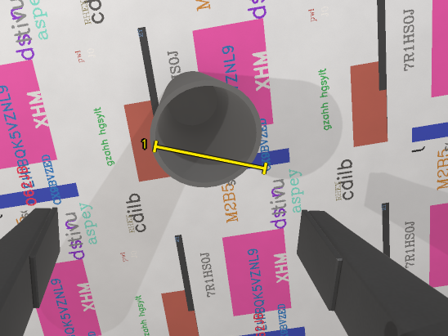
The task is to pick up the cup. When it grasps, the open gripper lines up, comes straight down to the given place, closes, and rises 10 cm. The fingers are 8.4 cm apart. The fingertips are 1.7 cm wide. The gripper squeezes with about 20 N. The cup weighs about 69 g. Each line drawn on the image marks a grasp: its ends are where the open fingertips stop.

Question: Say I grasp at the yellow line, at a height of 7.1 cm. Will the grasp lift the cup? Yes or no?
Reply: No
